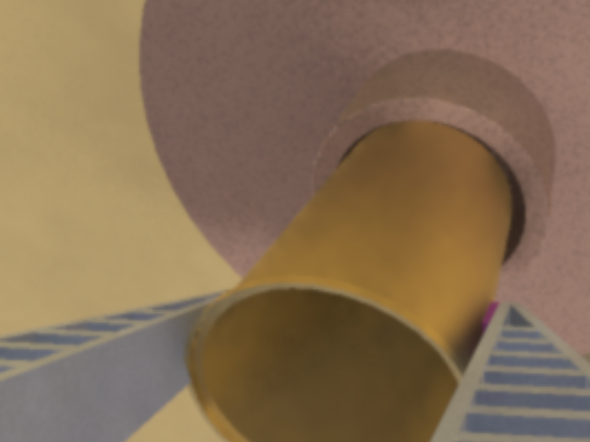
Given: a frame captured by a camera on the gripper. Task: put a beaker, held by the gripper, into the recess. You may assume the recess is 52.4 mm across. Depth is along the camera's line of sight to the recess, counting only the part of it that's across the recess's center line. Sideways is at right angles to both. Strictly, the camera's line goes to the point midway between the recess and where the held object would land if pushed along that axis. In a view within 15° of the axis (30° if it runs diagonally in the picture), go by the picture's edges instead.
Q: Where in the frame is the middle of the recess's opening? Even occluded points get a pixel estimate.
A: [428, 209]
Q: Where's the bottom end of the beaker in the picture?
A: [427, 199]
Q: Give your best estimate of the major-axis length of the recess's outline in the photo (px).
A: 198
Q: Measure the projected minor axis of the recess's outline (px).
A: 161
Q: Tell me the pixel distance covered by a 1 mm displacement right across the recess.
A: 3.8
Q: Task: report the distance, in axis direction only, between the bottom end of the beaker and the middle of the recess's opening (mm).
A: 1.2
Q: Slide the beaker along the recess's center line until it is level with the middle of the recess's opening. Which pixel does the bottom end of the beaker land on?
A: [427, 197]
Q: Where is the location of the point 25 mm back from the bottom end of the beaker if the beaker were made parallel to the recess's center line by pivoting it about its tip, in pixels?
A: [405, 254]
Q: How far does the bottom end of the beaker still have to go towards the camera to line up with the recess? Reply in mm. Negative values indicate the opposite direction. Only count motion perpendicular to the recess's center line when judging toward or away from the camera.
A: -3.6
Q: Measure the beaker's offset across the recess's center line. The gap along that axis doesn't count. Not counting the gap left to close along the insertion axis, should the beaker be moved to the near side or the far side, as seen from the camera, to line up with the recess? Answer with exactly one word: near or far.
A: far
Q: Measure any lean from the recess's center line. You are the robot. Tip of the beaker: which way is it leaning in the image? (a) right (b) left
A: a
